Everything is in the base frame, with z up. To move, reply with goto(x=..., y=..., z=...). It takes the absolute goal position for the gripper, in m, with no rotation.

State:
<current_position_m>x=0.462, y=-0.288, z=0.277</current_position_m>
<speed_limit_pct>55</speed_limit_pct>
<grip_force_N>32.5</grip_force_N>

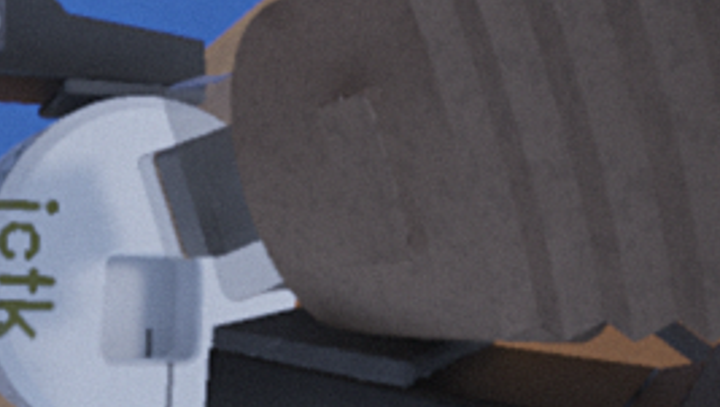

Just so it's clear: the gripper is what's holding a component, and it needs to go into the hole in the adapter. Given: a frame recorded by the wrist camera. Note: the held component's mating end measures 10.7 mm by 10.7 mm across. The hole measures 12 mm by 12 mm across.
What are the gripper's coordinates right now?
x=0.462, y=-0.288, z=0.277
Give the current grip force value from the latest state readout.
32.5 N
